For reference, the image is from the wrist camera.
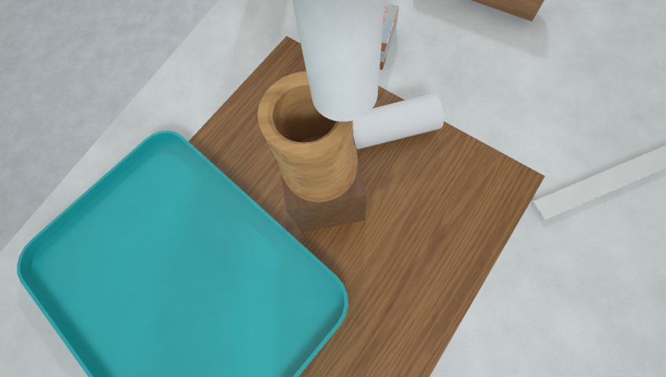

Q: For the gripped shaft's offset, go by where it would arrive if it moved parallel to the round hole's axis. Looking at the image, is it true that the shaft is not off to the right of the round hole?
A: No
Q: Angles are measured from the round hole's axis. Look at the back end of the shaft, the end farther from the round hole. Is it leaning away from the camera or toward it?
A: Away
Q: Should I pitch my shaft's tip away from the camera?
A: Yes.
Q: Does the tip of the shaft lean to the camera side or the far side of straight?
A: It leans to the camera side, by 3°.
